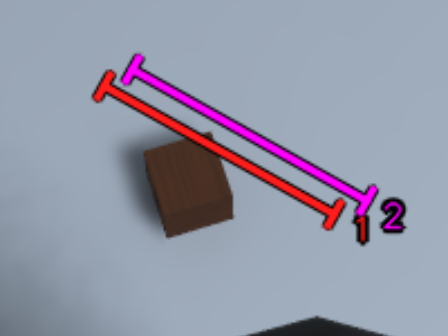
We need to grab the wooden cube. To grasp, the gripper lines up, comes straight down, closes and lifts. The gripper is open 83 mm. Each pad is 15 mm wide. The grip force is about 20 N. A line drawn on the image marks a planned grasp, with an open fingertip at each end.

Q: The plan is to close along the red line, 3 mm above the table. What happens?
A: It slips out as the fingers close.
